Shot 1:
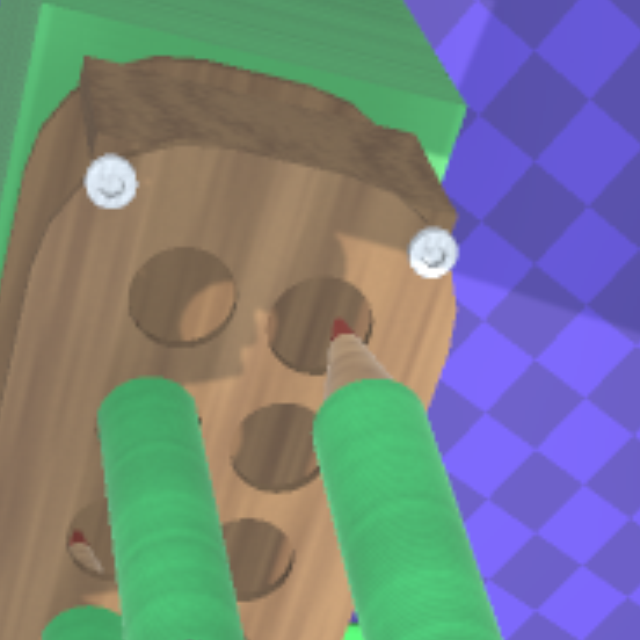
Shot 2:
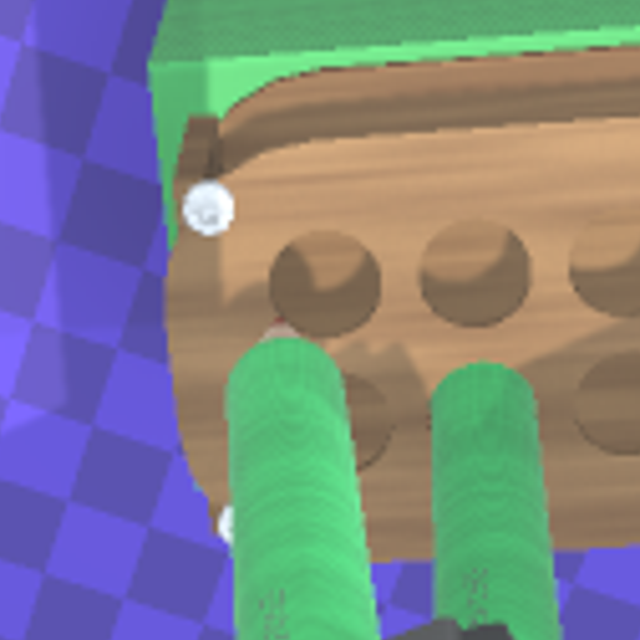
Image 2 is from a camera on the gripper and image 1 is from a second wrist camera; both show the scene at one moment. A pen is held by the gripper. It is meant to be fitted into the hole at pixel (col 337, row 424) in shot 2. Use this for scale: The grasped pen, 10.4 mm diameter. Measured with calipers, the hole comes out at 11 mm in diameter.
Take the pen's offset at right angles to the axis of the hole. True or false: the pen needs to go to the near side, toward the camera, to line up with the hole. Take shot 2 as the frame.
False
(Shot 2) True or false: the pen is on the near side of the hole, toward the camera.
True
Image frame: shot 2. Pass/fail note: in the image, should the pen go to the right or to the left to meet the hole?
To the right
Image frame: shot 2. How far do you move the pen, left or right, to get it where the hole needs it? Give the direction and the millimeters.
6.4 mm right
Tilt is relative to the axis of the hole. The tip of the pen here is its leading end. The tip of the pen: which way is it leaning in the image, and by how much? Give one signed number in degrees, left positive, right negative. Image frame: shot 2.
4°
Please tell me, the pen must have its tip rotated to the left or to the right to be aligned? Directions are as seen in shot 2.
To the right.
